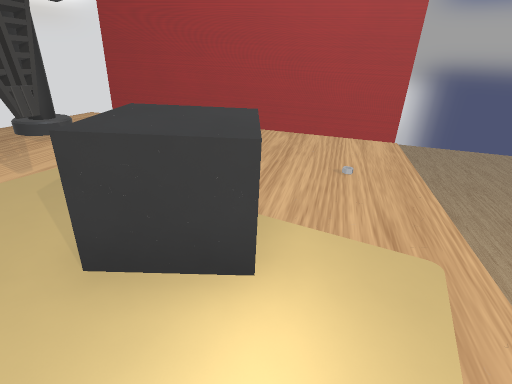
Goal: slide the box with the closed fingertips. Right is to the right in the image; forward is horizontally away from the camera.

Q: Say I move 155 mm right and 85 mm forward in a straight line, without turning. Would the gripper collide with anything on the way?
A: Yes.
